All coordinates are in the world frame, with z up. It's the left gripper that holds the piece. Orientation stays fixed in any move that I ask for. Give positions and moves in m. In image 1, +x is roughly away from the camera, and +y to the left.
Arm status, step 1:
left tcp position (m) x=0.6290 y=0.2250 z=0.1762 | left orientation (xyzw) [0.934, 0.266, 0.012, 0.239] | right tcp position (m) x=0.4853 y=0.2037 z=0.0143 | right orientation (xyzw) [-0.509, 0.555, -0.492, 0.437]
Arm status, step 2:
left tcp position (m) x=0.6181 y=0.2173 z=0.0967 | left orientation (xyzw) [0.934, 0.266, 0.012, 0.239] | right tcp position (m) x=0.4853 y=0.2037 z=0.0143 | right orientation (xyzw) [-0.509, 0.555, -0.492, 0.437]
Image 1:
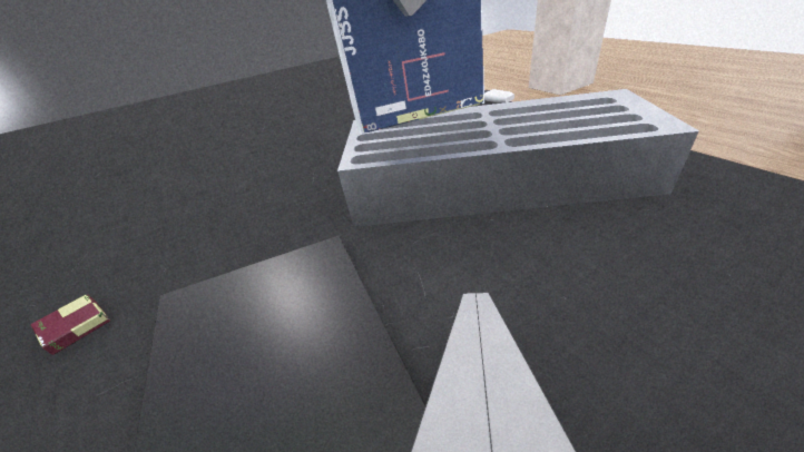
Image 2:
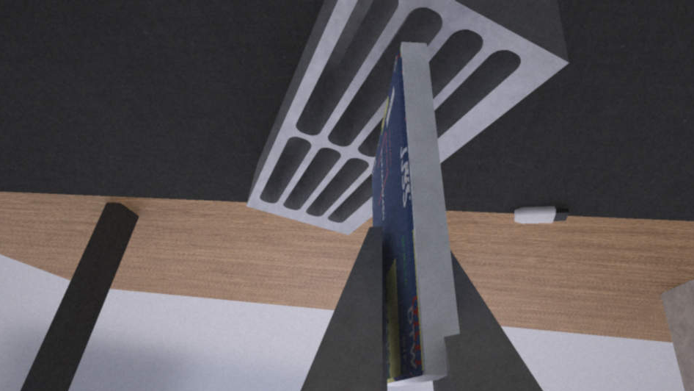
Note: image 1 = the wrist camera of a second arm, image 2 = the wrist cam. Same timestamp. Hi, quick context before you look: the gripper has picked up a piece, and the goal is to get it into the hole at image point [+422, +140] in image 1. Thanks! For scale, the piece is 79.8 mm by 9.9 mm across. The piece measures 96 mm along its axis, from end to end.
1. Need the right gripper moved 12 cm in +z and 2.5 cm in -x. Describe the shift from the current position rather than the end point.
x=-0.0250 y=0.0000 z=0.1200
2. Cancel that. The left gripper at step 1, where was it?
x=0.6290 y=0.2250 z=0.1762
